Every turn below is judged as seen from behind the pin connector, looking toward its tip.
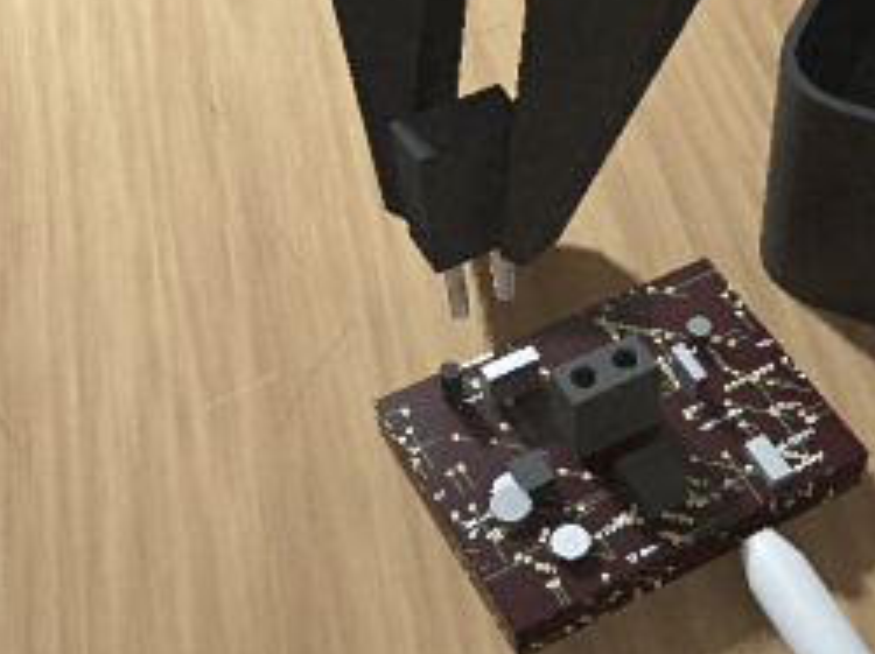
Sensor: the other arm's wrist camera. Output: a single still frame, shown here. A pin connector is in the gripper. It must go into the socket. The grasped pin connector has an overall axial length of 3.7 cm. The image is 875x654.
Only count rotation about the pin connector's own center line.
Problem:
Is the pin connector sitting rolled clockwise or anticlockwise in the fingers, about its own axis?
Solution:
Clockwise
